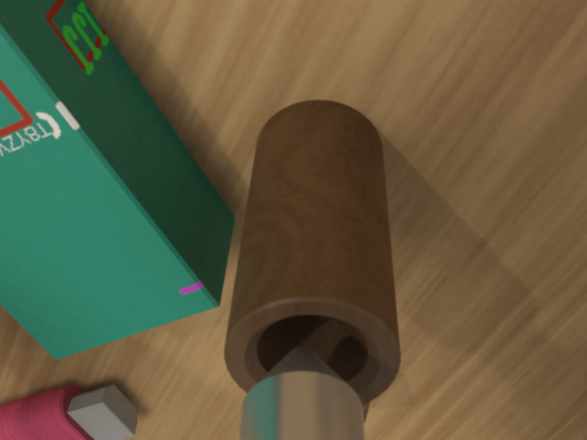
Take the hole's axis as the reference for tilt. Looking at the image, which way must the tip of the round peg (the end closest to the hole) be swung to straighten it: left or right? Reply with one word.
right

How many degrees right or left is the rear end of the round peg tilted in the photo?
2° right.

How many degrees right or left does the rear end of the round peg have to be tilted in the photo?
2° left.

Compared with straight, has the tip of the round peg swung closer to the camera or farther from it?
farther

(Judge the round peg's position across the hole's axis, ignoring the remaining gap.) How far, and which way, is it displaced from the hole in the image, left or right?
1.5 mm left

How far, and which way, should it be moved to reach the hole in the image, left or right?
1.5 mm right

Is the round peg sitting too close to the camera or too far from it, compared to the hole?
Too close

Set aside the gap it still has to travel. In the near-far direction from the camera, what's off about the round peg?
It's too near the camera.

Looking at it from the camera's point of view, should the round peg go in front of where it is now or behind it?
behind
